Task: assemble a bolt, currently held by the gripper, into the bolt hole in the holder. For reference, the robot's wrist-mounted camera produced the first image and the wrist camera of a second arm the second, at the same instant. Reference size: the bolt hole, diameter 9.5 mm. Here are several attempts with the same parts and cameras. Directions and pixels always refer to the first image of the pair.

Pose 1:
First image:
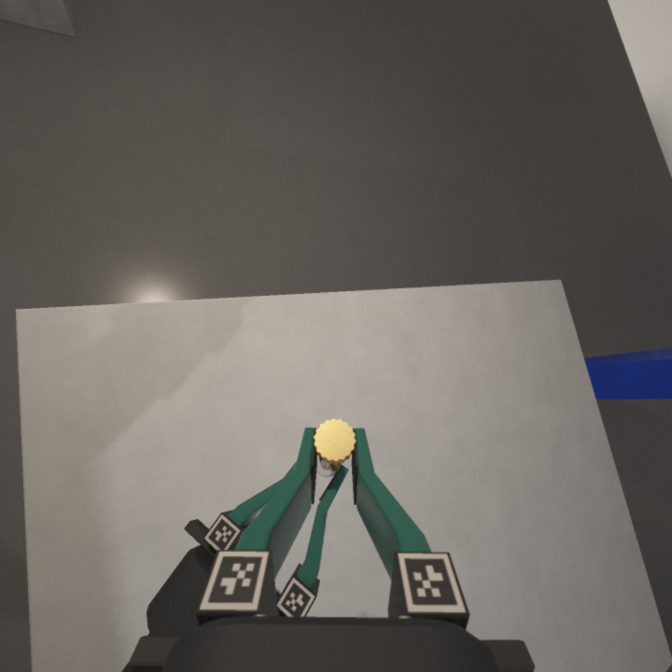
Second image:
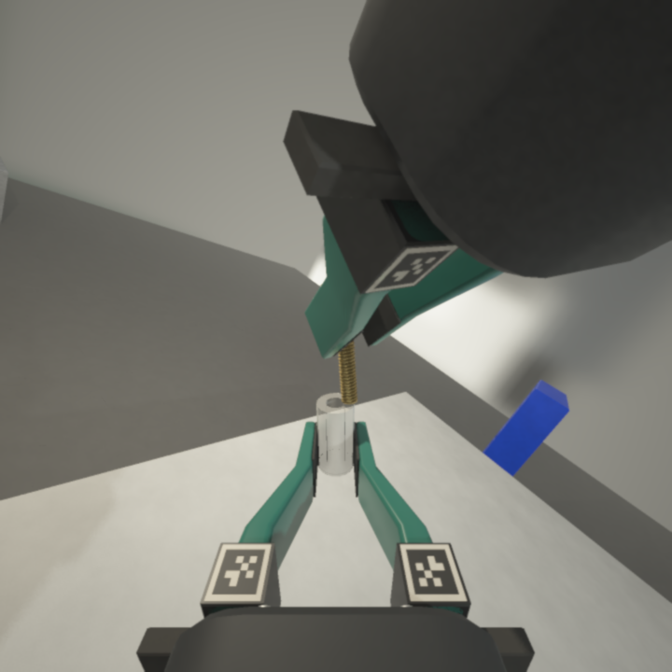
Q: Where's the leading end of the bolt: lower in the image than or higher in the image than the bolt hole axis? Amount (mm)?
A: lower, 4.7 mm

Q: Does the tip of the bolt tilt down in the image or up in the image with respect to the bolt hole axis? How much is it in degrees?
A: down, 6°
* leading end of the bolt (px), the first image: (334, 465)
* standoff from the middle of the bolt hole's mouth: 1.6 mm

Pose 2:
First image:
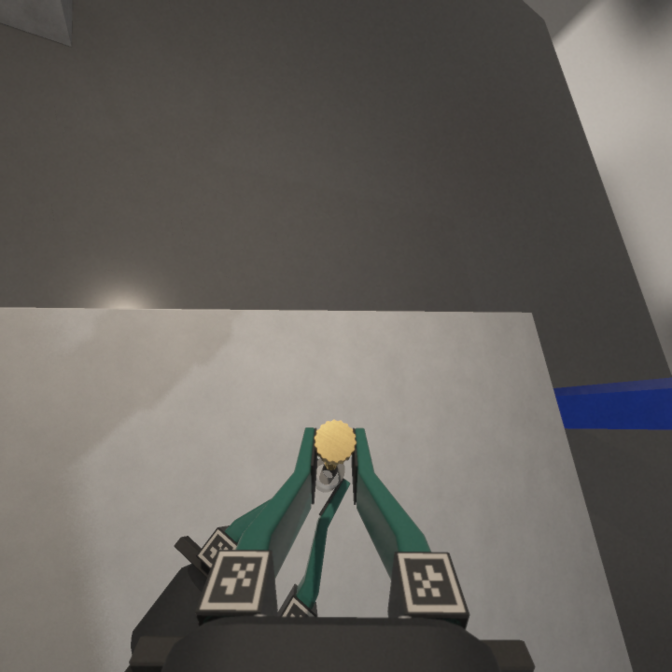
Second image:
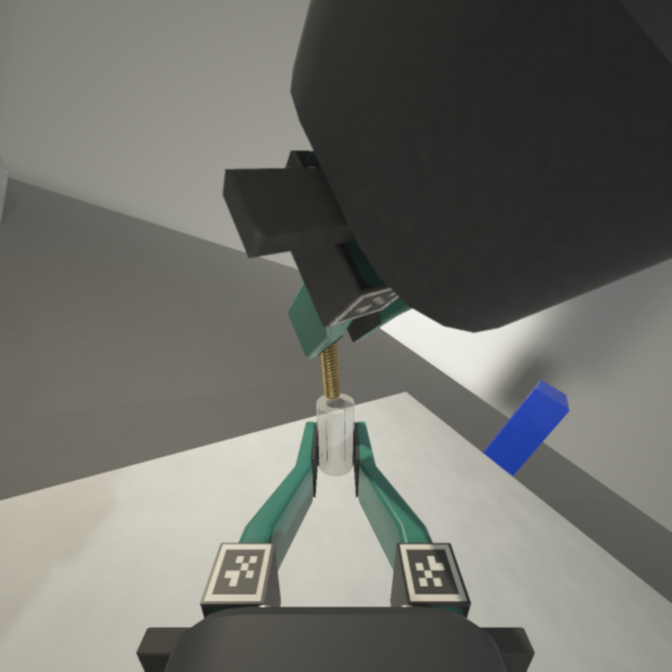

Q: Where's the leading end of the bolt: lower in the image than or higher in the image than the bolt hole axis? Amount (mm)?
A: higher, 2.9 mm

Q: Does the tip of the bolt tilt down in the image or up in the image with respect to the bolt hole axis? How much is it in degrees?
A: 0°
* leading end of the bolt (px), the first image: (330, 463)
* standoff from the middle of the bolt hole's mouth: 2.5 mm

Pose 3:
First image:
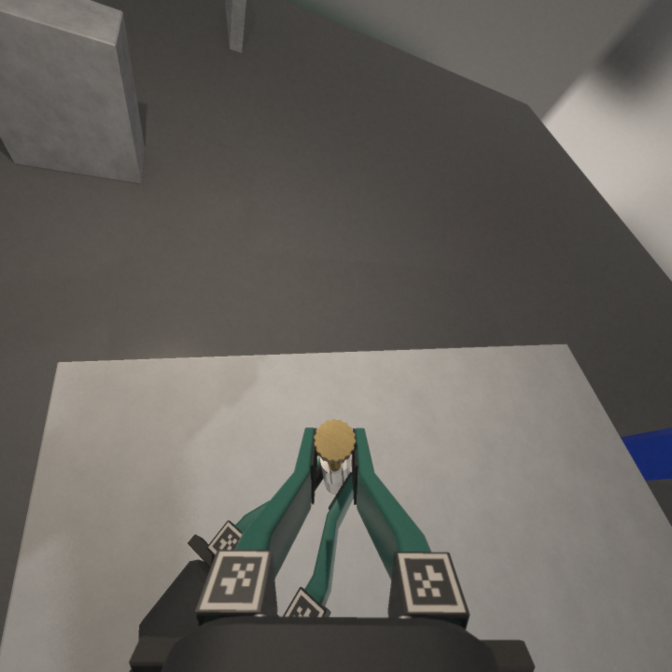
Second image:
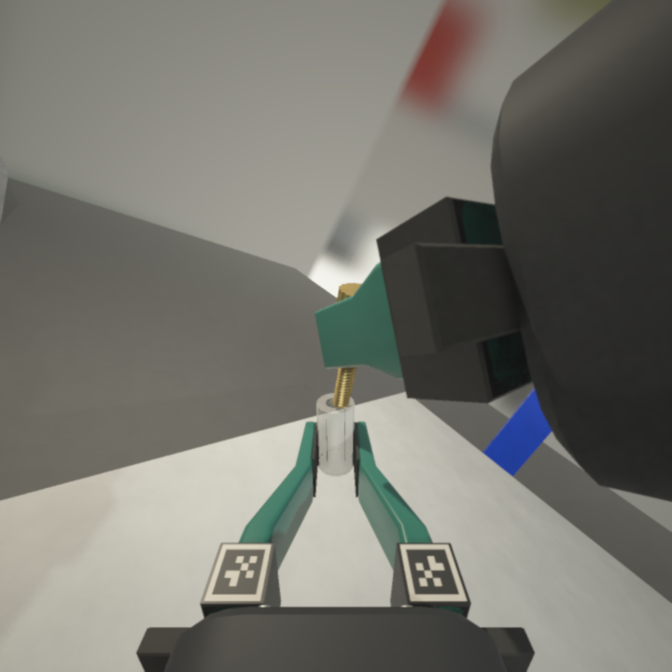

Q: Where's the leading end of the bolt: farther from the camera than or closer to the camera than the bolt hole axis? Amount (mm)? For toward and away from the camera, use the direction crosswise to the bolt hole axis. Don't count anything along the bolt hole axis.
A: closer, 4.6 mm

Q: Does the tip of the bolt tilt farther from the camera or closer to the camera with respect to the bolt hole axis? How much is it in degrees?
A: farther, 12°
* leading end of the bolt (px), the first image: (334, 465)
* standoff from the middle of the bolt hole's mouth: 2.0 mm

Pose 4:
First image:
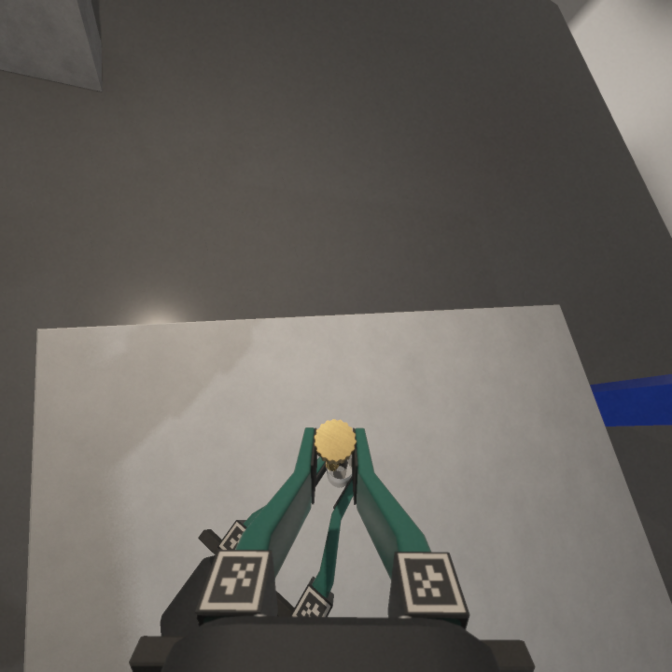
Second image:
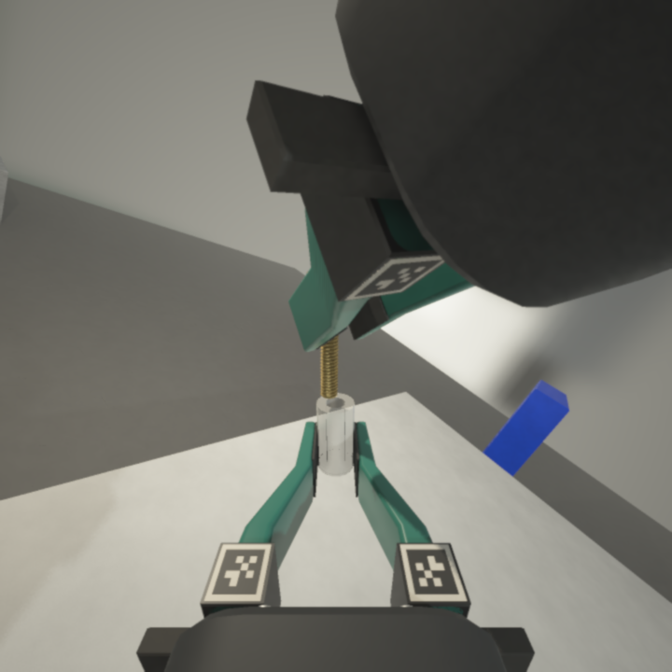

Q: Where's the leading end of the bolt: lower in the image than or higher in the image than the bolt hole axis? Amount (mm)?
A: lower, 2.3 mm

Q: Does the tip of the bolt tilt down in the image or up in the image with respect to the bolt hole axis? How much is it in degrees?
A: 0°
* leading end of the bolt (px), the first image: (332, 464)
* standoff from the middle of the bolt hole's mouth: 7.0 mm

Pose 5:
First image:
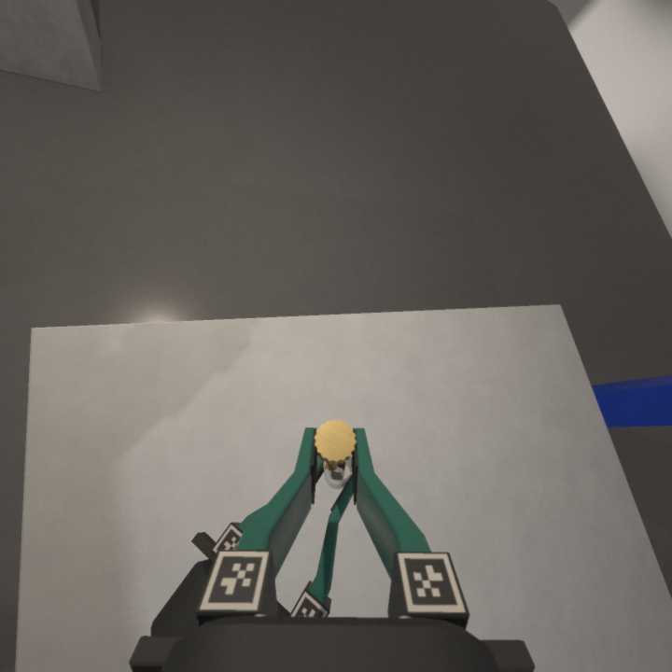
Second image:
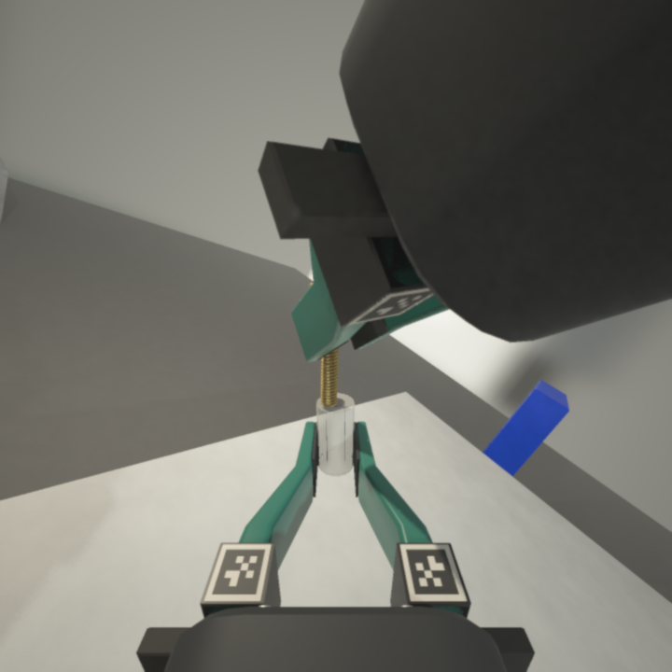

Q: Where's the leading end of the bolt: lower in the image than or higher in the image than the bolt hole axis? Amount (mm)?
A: lower, 0.5 mm

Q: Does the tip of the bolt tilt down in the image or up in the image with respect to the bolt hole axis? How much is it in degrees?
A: up, 1°
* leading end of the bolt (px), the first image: (331, 464)
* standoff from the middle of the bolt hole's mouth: 1.6 mm

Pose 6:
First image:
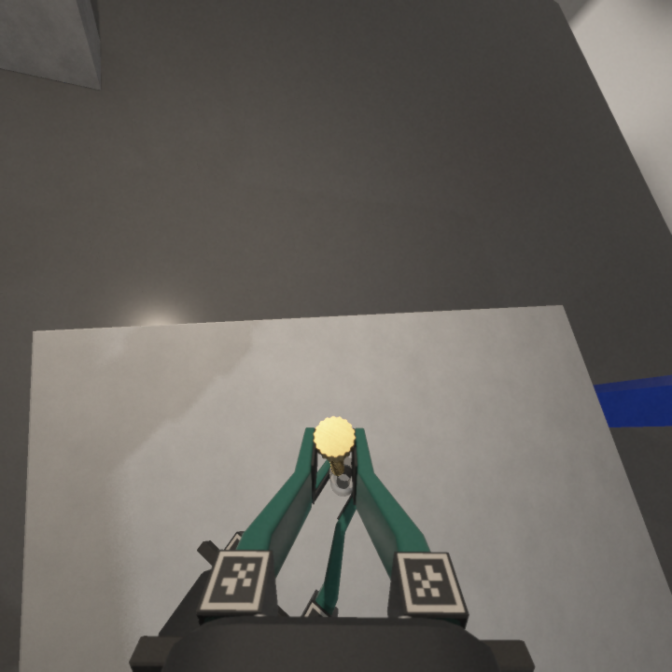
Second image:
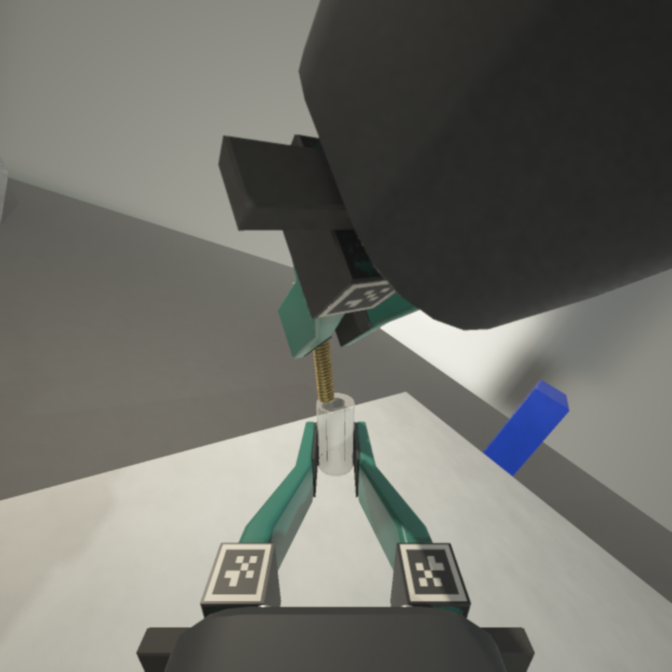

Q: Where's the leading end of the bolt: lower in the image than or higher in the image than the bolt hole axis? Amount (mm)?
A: higher, 1.2 mm

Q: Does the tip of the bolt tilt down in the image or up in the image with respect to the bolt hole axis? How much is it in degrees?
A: down, 4°
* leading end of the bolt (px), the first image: (337, 469)
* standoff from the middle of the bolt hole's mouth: 2.7 mm
